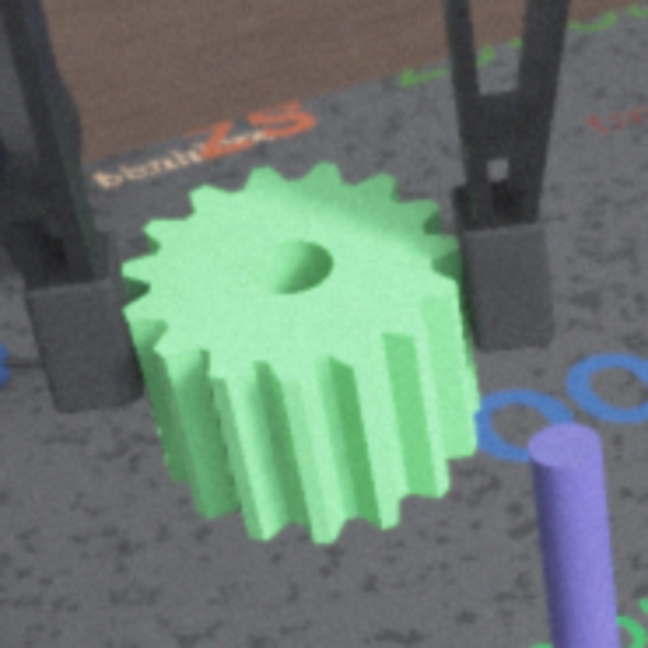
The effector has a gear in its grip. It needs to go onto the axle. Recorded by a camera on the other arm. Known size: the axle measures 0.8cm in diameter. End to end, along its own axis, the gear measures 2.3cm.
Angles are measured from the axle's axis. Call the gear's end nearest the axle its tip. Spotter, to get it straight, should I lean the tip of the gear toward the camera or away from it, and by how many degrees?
Toward the camera, 9°
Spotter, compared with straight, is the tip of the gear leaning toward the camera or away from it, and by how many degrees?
Away from the camera, 9°
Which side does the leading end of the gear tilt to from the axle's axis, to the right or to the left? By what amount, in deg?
0°
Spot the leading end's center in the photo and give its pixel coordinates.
(324,428)
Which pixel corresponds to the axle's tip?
(564,445)
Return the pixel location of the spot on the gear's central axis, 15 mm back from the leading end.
(304,327)
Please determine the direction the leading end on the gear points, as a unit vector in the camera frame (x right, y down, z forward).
[-0.05, 0.70, 0.72]
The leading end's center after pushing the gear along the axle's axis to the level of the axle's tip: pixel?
(330,461)
